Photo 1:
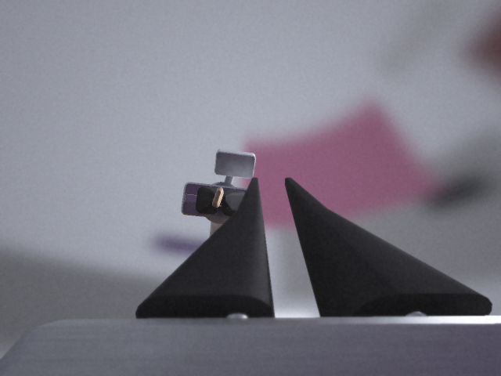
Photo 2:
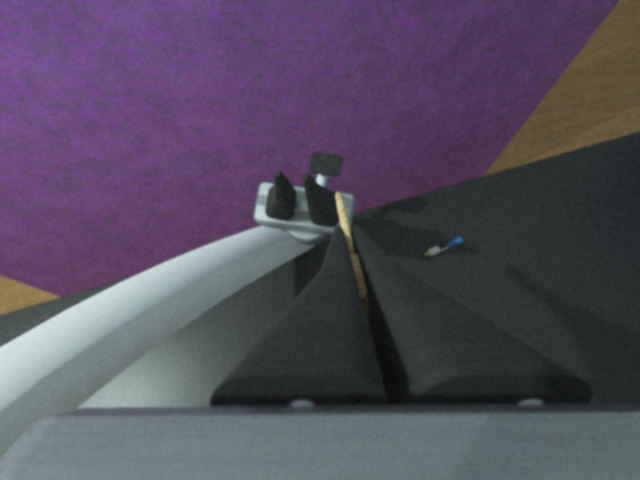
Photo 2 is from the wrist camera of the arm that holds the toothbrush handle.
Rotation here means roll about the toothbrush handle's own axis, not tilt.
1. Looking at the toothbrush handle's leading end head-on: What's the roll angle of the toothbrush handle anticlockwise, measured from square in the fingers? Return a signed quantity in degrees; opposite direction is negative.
-13
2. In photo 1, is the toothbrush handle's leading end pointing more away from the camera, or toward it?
toward
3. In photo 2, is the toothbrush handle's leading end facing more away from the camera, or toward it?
away
